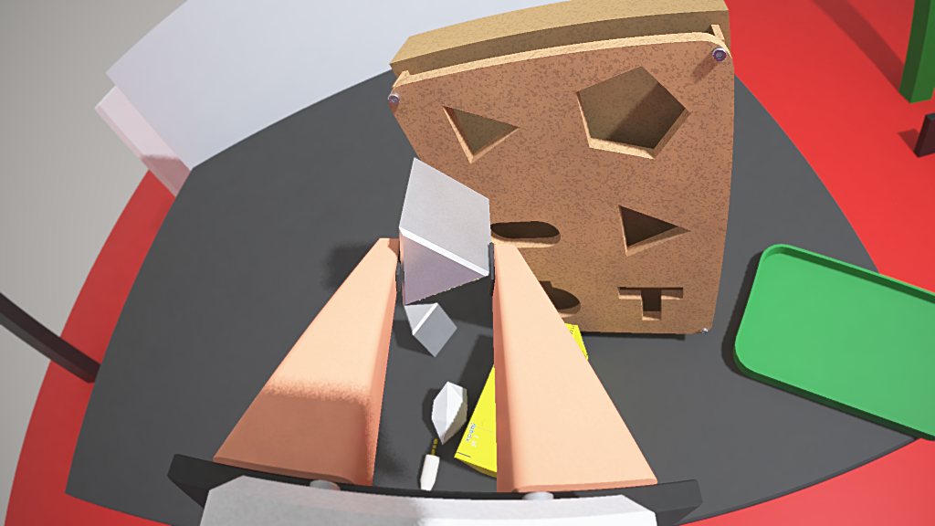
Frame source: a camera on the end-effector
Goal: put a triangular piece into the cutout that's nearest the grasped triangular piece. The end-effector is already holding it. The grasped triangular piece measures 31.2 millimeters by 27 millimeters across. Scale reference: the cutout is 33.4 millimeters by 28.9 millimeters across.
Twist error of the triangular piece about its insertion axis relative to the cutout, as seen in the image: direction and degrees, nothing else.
clockwise 23.1°
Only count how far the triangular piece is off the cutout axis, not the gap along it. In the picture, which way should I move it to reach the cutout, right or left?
right
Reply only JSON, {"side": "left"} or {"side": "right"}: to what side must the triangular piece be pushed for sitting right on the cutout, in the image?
{"side": "right"}
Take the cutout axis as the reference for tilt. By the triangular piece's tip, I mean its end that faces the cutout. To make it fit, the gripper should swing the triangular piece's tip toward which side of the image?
Right
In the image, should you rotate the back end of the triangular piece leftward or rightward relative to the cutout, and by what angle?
Leftward, 8.7°
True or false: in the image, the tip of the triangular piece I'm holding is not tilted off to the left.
False
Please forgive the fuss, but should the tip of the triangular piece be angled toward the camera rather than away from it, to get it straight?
Yes
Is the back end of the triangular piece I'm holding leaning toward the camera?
Yes.
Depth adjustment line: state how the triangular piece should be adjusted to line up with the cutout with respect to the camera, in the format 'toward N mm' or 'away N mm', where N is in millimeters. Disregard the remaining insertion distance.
away 8 mm
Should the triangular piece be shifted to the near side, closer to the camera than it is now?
No
